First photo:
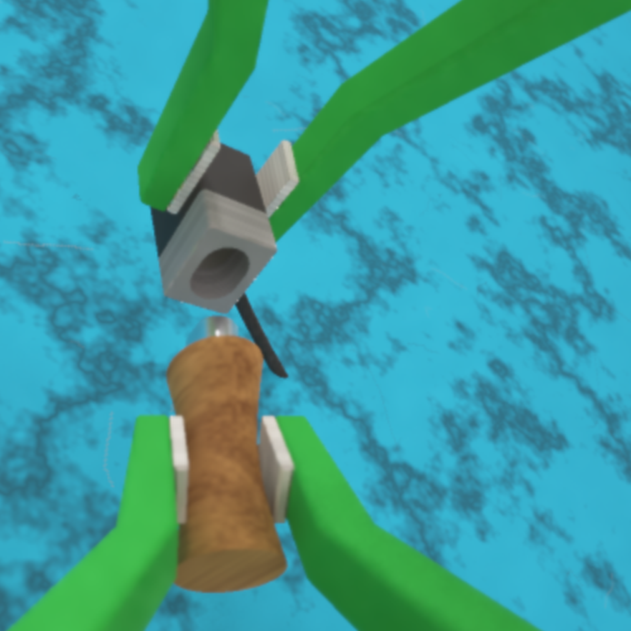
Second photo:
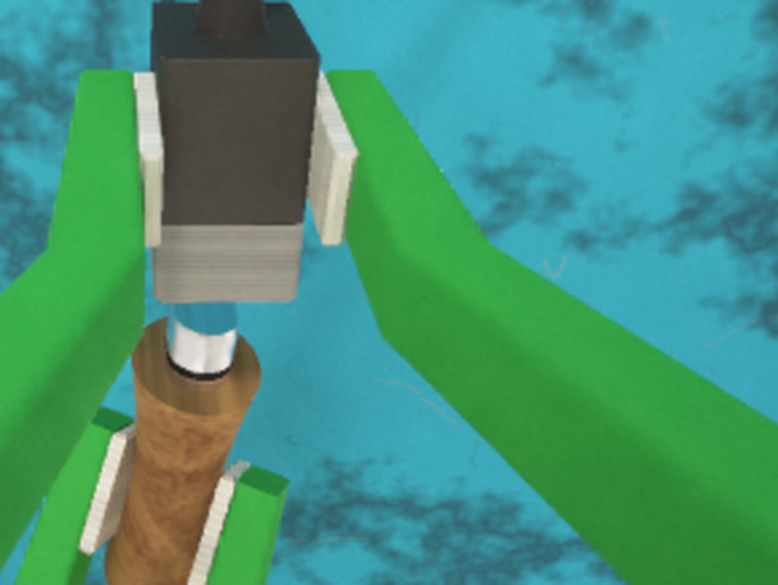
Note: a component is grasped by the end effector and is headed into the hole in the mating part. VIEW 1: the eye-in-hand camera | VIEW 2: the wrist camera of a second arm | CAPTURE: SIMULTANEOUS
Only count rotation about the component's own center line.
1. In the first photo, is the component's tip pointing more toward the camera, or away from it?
away
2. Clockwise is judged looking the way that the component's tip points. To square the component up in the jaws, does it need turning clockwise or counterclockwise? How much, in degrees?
counterclockwise, 26 deg
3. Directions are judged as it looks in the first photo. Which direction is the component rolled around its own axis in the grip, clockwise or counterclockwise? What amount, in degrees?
clockwise, 26 deg
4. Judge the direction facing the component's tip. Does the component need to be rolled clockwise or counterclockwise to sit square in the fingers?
clockwise
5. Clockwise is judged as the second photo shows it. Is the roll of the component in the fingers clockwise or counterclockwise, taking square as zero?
counterclockwise
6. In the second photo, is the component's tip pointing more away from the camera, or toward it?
toward
